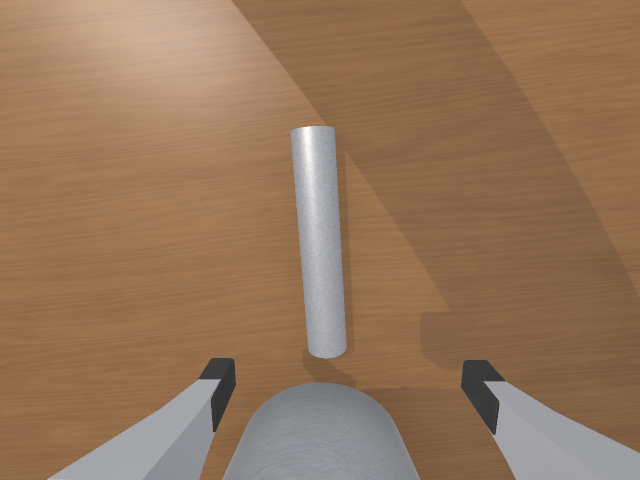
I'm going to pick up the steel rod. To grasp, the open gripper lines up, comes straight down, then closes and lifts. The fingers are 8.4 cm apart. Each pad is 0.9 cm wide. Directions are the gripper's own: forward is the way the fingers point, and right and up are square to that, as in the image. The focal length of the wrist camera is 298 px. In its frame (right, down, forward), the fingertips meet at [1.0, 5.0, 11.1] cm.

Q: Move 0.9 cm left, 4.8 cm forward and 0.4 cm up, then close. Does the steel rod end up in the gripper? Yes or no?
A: No

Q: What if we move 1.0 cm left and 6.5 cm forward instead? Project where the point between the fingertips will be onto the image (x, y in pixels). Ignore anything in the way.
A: [322, 302]

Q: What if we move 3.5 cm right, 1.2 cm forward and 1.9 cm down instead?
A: [426, 395]

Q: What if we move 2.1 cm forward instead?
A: [344, 343]

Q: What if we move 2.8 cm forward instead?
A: [343, 335]
